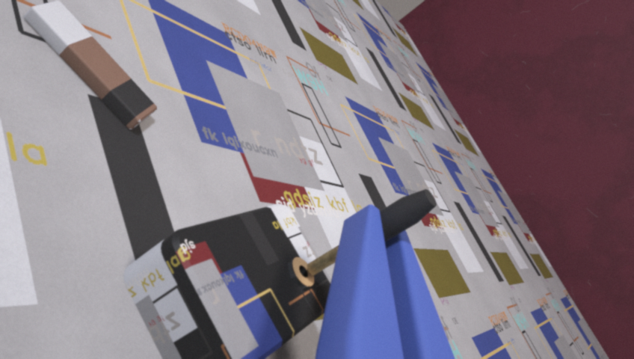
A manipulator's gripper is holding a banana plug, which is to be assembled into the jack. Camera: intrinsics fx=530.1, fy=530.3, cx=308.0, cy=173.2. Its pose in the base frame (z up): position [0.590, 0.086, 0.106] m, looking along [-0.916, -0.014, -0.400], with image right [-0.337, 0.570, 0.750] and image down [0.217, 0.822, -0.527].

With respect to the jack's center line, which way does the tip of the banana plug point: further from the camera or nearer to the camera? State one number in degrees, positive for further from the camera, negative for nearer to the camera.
4

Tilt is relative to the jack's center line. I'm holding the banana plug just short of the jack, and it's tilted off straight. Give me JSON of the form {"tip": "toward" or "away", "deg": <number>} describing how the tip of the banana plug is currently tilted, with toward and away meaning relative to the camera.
{"tip": "away", "deg": 4}

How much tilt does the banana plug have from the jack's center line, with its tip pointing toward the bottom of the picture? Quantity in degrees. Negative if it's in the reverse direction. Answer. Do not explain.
0

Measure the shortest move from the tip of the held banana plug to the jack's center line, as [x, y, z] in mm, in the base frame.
[0.2, -0.6, 0.0]

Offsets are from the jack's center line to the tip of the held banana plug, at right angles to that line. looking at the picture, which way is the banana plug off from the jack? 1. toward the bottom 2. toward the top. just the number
1

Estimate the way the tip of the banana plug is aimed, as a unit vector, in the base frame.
[-0.06, 0.01, -1.00]

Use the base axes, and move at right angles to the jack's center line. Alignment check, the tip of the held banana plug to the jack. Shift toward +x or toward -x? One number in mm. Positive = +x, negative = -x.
0.2

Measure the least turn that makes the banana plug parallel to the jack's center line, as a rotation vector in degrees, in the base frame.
[0, -4, 0]

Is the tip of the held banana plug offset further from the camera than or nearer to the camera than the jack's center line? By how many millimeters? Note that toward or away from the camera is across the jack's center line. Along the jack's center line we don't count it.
0.3 mm further

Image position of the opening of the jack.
(303, 271)

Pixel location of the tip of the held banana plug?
(310, 269)

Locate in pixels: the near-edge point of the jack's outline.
(300, 273)

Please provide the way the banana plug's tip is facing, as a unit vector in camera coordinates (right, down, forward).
[-0.72, 0.52, 0.46]

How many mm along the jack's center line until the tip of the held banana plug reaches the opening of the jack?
2.1 mm

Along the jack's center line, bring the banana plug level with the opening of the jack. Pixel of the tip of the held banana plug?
(304, 273)
